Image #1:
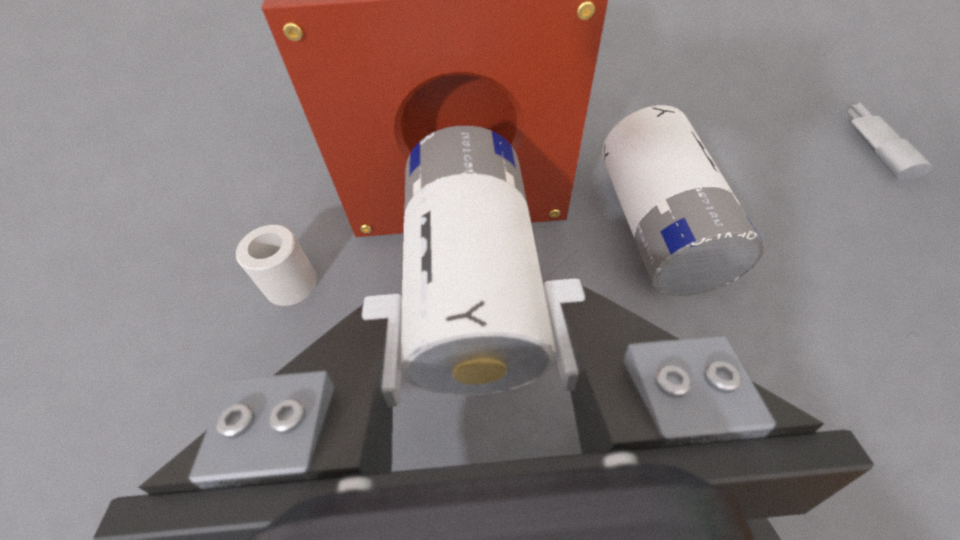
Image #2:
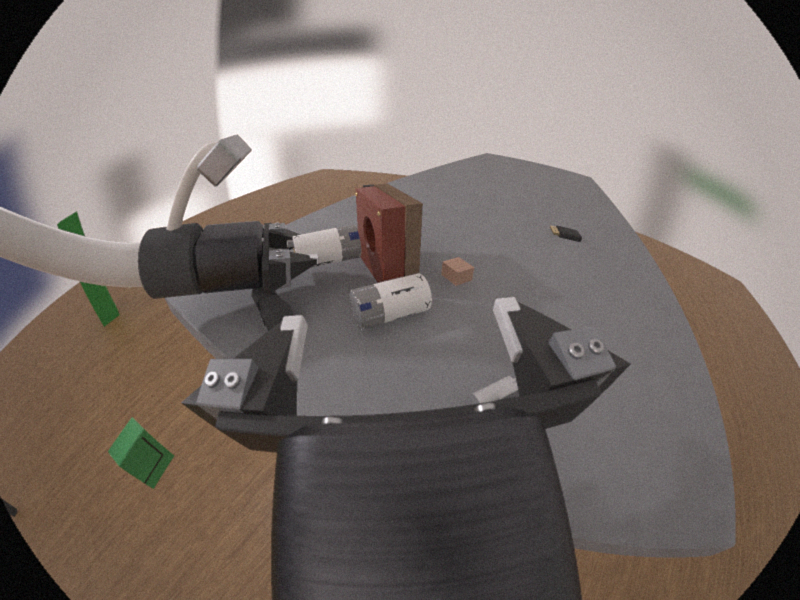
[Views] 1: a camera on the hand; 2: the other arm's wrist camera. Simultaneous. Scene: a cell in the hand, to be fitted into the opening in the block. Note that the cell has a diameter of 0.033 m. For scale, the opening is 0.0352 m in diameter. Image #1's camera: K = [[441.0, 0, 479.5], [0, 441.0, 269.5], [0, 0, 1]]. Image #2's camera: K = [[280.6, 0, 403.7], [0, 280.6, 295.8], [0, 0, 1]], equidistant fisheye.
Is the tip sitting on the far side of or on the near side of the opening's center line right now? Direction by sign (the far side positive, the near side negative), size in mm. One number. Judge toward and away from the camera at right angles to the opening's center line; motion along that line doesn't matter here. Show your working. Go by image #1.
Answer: Image #1: tip at (462, 172), opening at (459, 133)
Image #2: tip at (356, 241), opening at (369, 235)
Let g be the gap along the axis, d the offset away from image #1's camera, and s the offset to the right in image #1
s ≈ -0.1 mm
In image #1 it looks 11.0 mm out along the axis: 0.6 g + 0.8 d = 11.0
In image #2 it looks 13.0 mm out along the axis: 0.96 g + 0.11 d - 0.25 s = 13.0
Solving: g = 13.1 mm, d = 4.0 mm
Answer: 4.0
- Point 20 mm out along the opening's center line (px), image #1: (463, 179)
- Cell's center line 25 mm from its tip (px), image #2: (331, 245)
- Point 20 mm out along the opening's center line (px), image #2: (349, 238)
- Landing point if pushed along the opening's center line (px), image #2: (369, 238)
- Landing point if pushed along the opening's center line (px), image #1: (460, 144)
